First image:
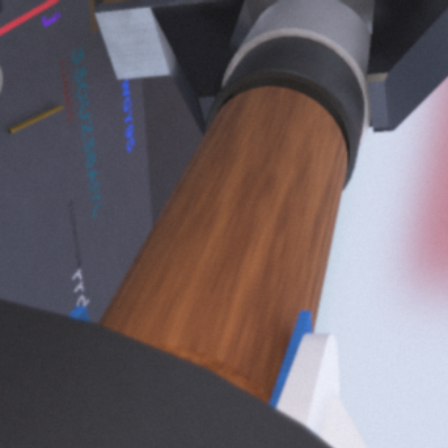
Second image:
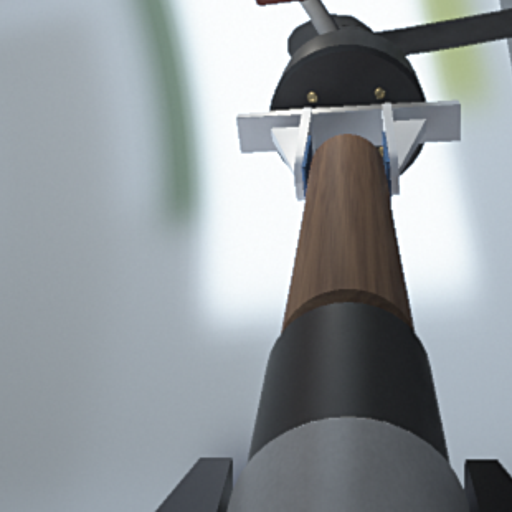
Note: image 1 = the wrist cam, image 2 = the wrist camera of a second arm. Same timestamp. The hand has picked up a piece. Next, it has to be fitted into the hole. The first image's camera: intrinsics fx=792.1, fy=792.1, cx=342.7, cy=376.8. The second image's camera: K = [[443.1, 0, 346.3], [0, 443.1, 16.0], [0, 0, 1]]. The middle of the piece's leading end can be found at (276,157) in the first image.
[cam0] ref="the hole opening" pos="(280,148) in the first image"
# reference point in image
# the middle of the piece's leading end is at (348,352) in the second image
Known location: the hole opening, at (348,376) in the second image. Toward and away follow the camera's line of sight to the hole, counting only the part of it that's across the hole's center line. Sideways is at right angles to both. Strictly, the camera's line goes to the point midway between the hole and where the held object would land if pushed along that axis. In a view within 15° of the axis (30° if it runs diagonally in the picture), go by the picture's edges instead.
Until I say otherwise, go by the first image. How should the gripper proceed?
It's lined up and straight, so guide it straight in.
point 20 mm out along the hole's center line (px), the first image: (265,187)
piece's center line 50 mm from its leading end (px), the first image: (232,278)
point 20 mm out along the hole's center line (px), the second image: (348,304)
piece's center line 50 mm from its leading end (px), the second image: (347,223)
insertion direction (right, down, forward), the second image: [0.00, 0.12, -0.99]
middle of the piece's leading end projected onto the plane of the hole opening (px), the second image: (348,375)
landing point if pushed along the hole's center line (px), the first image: (280,147)
